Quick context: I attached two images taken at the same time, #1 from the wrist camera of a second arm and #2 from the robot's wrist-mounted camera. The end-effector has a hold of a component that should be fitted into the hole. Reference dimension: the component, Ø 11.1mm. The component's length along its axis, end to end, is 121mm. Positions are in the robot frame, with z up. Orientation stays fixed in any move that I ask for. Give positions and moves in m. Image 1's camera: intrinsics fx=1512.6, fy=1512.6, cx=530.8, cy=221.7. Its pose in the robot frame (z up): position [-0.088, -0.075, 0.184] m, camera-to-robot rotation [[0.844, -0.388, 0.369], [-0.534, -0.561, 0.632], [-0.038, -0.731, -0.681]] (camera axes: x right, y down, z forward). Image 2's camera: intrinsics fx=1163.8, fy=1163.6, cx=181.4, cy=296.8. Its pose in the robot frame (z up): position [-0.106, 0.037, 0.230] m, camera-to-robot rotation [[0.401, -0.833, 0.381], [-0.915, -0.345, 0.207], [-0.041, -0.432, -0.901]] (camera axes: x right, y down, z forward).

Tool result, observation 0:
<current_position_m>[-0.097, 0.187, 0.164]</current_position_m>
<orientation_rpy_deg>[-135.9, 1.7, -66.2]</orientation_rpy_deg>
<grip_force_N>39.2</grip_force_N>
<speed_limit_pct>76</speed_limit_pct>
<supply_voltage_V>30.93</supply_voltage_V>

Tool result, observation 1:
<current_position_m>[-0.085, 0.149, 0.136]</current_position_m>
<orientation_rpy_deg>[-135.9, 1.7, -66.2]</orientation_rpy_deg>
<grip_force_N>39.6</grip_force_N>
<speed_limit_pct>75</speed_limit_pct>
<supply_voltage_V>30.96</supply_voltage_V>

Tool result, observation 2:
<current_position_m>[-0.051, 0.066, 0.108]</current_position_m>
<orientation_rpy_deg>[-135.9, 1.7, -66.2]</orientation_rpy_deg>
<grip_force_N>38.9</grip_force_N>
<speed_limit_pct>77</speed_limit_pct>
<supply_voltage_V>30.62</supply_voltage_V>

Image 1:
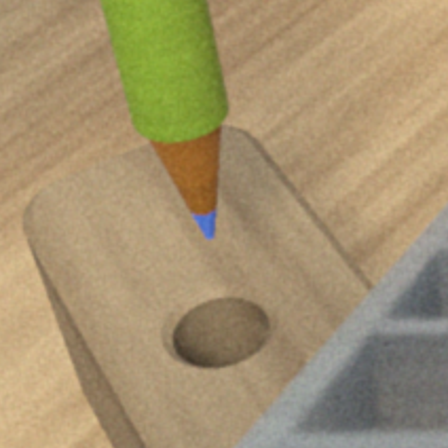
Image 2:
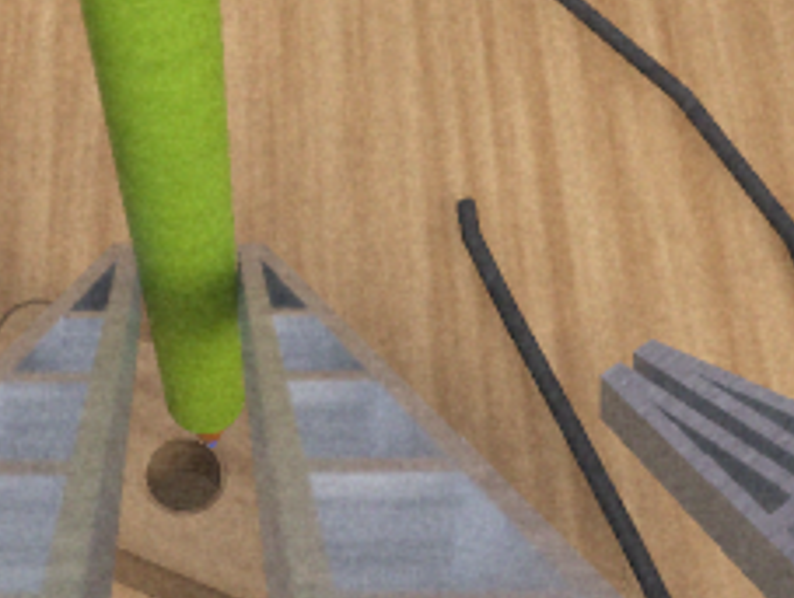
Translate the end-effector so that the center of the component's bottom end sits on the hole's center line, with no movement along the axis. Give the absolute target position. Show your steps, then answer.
Now at [-0.051, 0.066, 0.108]
Move by [0.000, 0.006, 0.000]
x: -0.051 + 0.000 = -0.051
y: 0.066 + 0.006 = 0.072
z: 0.108 + 0.000 = 0.108
So: [-0.051, 0.072, 0.108]
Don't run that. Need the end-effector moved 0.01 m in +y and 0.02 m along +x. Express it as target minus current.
[0.020, 0.010, 0.000]
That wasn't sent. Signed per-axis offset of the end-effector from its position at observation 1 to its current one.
[0.034, -0.083, -0.028]
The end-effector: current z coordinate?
0.108
